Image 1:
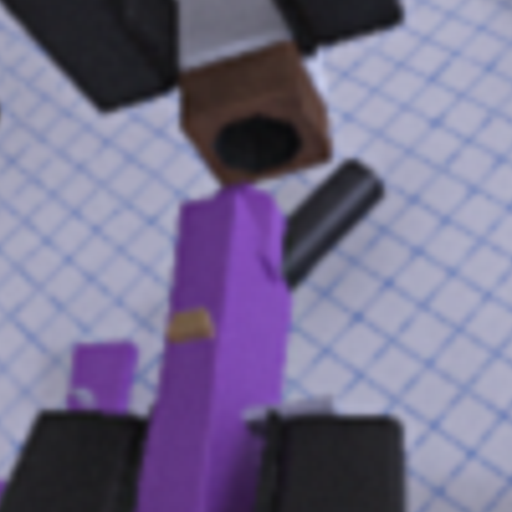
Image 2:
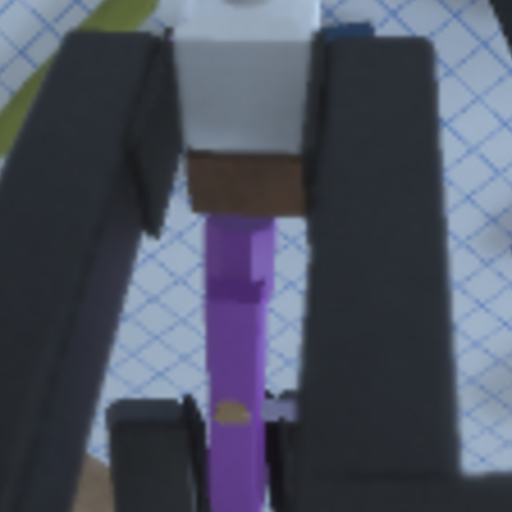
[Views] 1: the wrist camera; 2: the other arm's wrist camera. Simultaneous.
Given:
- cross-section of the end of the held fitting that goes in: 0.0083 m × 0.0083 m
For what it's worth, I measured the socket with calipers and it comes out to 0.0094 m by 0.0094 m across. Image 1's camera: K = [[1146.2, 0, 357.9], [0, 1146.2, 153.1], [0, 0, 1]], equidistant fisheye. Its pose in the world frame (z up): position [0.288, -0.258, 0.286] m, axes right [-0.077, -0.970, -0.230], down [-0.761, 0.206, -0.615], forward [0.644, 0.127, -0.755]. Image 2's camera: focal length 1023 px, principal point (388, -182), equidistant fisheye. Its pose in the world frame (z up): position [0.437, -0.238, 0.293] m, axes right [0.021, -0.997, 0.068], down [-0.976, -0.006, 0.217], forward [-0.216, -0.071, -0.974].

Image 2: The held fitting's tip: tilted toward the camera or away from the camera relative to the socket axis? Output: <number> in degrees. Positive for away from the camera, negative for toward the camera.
10
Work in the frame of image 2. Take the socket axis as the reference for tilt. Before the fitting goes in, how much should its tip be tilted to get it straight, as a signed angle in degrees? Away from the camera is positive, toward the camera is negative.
-10°
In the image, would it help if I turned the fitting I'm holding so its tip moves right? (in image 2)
No
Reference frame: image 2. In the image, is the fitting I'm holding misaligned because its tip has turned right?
Yes
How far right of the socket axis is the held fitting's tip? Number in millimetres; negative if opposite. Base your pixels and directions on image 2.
-2.5
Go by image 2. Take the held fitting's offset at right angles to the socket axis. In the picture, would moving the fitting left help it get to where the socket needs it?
No
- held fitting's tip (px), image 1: (243, 210)
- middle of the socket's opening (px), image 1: (257, 144)
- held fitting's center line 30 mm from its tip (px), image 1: (218, 437)
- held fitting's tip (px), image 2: (240, 218)
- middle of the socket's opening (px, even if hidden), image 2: (259, 183)
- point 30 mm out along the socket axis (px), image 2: (274, 364)
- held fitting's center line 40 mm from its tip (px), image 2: (238, 468)
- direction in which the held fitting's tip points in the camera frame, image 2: [0.06, -1.00, -0.05]
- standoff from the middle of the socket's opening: 6.8 mm
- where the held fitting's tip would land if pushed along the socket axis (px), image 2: (236, 172)
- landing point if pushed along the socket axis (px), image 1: (240, 162)
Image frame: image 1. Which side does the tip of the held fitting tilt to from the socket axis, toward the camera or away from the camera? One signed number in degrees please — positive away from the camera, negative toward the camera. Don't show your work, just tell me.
9
